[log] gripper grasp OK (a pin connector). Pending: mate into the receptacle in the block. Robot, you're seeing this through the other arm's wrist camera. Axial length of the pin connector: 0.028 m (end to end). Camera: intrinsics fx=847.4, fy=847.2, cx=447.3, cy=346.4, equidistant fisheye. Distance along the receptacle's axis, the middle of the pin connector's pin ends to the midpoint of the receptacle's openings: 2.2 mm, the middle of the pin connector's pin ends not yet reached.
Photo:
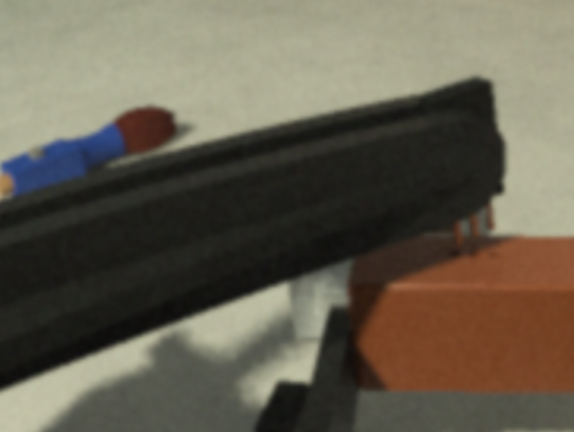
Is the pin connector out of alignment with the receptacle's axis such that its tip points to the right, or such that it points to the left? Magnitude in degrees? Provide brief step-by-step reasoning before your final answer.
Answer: Tip at [475, 236]
20 mm back along its center line: [461, 130]
If it were straight, that would be at [475, 130]
The difference has a component of 14.1 px to the left
At about 6.08 px/mm, that's 14.1 / 6.08 = 2.3 mm
Its back end leans asin(2.3 / 20) = 7° that way, so its tip points to the right
=> 7 degrees right
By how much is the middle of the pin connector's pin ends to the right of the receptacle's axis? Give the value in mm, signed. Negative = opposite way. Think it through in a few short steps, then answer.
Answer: Tip at [475, 236], receptacle at [475, 254]
Gap along the axis ≈ 2.2 mm
Pushed straight in, it lands at [474, 247]
Its miss has a component of 0.3 px to the left
Scale that way ≈ 5.68 px/mm
Offset = 0.3 / 5.68 = 0.1 mm
=> -0.1
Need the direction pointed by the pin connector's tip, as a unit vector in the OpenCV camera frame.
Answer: [0.13, 0.81, 0.58]
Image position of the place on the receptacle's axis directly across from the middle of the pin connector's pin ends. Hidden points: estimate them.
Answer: [475, 243]
